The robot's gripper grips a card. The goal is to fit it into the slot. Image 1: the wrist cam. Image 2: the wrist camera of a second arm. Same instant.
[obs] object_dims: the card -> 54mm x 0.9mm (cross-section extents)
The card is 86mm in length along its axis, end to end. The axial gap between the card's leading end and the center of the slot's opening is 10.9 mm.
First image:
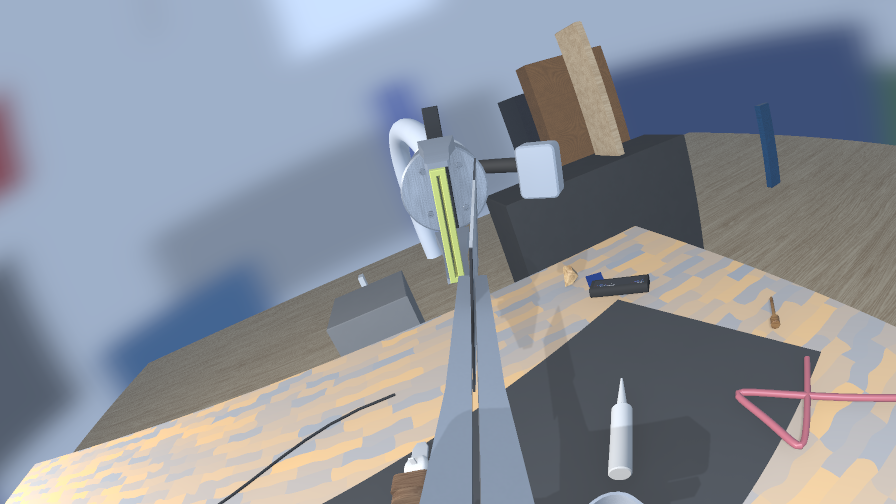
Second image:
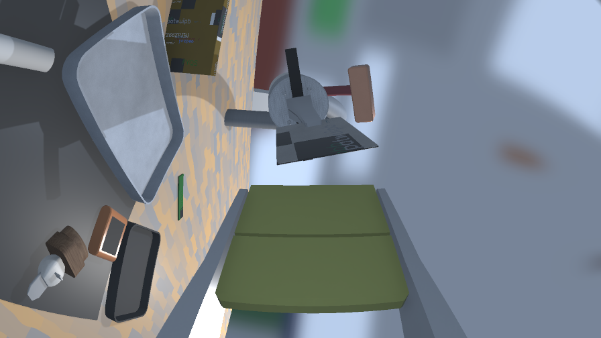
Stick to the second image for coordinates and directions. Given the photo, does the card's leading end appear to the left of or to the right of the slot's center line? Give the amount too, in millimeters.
Right, 10 mm
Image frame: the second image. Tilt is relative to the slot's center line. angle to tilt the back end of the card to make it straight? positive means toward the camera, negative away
+7°
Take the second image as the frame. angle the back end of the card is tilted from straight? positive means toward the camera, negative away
-7°
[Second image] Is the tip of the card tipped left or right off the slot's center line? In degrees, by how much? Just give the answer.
Right, 8 degrees
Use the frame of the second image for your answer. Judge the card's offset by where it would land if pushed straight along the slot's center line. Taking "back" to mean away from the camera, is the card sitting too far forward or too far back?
too far forward
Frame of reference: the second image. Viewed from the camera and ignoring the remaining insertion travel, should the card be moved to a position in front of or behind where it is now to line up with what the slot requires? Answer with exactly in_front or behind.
behind
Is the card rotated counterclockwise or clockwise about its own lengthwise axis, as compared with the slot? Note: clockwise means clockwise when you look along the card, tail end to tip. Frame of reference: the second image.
Clockwise
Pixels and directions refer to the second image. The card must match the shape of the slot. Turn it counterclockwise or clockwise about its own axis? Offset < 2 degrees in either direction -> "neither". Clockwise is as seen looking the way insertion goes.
Counterclockwise
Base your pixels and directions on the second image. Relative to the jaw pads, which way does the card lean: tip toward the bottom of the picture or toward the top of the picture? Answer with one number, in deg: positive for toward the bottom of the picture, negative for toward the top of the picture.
-2
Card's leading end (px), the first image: (476, 212)
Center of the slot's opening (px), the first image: (448, 228)
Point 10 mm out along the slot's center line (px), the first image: (448, 234)
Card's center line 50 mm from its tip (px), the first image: (474, 266)
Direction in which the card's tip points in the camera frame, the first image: [0.06, -0.48, 0.88]
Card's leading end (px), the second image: (329, 155)
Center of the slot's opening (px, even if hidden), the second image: (312, 191)
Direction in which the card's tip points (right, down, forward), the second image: [0.11, 0.36, -0.93]
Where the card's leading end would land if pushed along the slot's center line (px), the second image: (330, 165)
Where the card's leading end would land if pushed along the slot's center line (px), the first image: (474, 207)
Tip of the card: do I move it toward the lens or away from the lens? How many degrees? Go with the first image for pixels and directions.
Away from the lens, 7°
